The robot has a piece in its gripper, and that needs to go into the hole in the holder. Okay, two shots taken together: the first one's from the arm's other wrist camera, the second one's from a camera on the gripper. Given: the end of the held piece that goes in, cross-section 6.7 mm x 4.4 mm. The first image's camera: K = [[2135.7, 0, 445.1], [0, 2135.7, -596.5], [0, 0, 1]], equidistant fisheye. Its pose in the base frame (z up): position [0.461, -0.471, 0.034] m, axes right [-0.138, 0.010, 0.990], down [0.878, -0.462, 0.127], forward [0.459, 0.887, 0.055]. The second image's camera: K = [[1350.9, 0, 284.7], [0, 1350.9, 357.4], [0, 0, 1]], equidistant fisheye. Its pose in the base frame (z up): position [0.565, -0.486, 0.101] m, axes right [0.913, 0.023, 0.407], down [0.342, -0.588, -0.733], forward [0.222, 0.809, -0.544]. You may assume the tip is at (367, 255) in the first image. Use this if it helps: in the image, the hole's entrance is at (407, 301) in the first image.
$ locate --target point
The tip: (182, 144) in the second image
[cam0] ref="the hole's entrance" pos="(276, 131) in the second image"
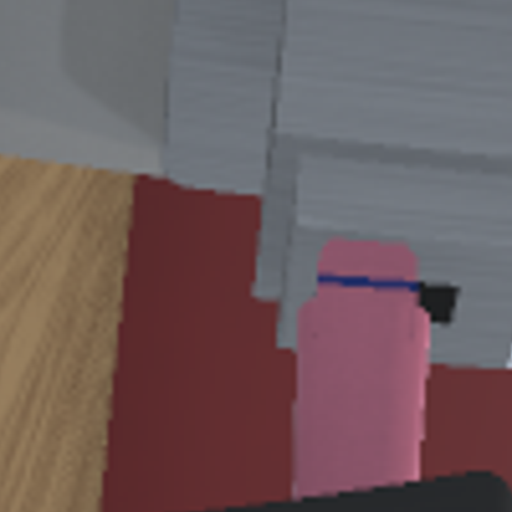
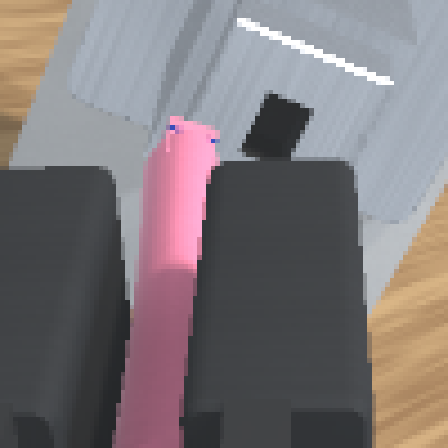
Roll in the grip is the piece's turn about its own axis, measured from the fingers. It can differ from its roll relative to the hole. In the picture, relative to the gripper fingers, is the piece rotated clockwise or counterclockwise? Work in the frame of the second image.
It's rotated clockwise.
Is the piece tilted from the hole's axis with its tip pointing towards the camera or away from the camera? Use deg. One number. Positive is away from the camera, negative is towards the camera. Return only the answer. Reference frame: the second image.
-0.7
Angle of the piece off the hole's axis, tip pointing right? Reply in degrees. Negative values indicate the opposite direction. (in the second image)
-2.7
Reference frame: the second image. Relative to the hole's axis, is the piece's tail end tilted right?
Yes
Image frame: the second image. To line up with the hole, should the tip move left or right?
Right
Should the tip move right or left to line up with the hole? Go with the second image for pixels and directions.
Right
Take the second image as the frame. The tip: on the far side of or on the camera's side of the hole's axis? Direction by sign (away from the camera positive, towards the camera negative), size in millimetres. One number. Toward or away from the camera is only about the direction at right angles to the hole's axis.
1.3
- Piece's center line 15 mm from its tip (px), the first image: (358, 435)
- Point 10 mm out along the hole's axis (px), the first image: (404, 410)
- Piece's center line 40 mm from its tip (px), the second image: (160, 422)
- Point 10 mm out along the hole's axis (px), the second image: (273, 182)
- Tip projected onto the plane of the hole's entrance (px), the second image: (184, 133)
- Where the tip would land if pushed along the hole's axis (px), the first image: (368, 229)
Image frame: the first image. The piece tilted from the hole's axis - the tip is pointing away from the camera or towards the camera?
Towards
